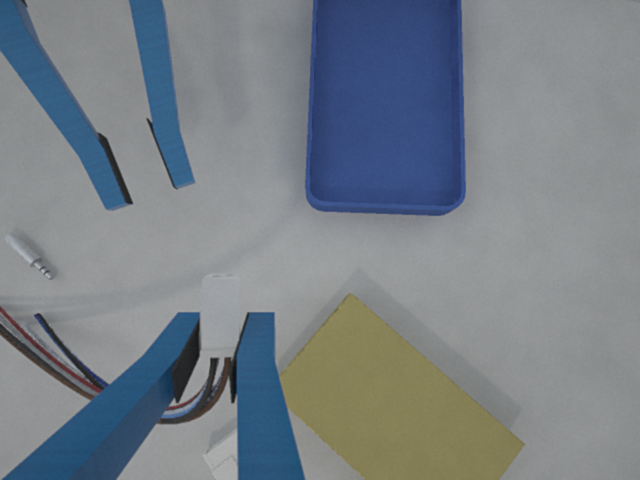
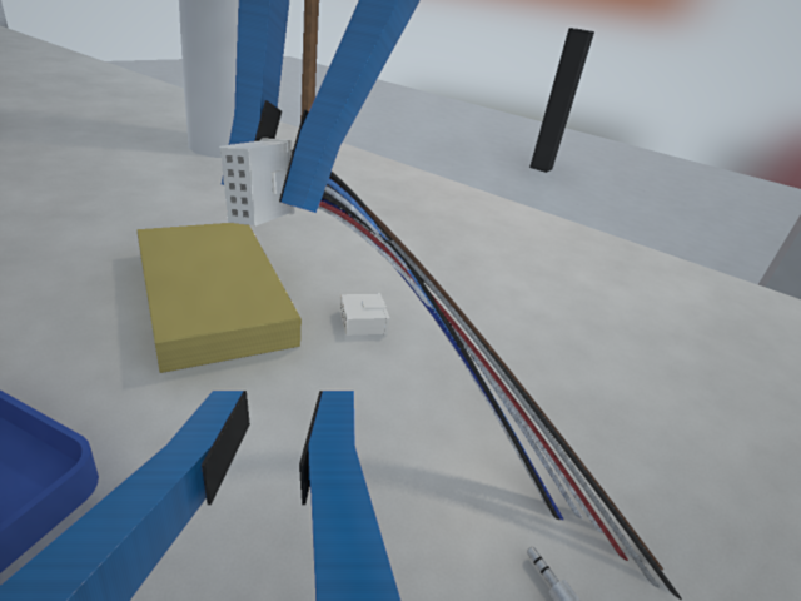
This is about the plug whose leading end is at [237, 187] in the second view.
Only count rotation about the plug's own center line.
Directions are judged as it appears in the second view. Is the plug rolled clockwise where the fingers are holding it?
no
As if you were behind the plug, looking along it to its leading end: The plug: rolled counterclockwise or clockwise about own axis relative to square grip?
clockwise
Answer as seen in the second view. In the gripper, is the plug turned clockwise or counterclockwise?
counterclockwise
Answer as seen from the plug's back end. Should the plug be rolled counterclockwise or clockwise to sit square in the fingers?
counterclockwise
